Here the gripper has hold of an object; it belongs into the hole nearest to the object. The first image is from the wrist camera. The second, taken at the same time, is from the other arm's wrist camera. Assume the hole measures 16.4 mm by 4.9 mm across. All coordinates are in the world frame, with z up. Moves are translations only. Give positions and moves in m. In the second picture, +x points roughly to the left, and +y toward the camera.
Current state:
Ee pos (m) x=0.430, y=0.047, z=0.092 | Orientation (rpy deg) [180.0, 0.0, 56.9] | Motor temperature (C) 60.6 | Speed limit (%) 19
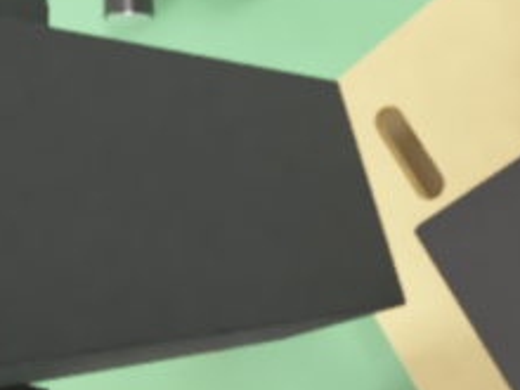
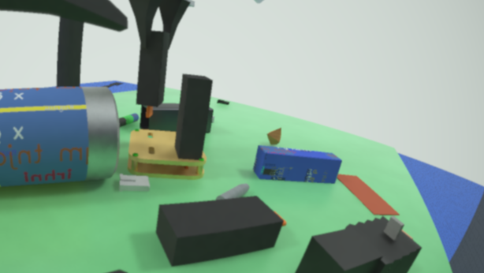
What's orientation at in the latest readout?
[180.0, 0.0, 56.9]
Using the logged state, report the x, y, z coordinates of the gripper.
x=0.430, y=0.047, z=0.092
